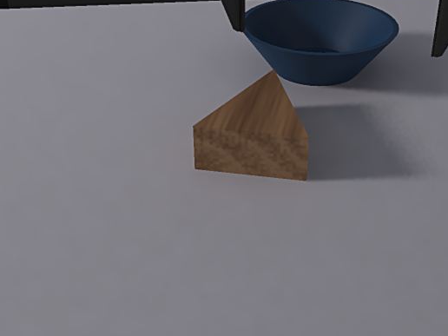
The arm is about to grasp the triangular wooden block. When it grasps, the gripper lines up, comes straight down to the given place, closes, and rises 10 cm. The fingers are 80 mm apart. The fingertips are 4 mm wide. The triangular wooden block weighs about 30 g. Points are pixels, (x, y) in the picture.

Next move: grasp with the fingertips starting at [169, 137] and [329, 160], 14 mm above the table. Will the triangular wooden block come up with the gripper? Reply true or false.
true
